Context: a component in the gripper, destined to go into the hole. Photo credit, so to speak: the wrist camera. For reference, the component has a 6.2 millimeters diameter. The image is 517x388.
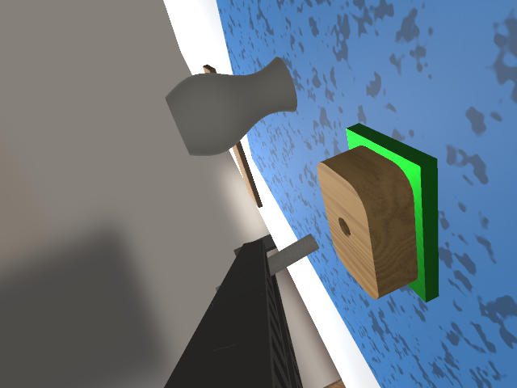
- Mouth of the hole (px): (344, 227)
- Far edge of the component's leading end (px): (313, 241)
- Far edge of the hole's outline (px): (341, 228)
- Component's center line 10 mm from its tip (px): (290, 254)
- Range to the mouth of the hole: 12.4 cm
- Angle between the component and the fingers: 73 degrees
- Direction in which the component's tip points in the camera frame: [0.87, -0.49, 0.03]
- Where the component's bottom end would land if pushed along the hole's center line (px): (342, 228)
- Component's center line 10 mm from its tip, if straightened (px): (289, 252)
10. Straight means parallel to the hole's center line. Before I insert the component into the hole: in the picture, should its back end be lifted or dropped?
Lifted
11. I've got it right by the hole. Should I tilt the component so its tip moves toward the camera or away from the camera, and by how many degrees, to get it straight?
Tip away from the camera, 6°
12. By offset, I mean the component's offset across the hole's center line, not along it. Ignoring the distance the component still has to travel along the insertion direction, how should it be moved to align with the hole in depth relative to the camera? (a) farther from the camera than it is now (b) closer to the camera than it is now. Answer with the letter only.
b
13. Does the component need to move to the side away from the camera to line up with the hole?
No
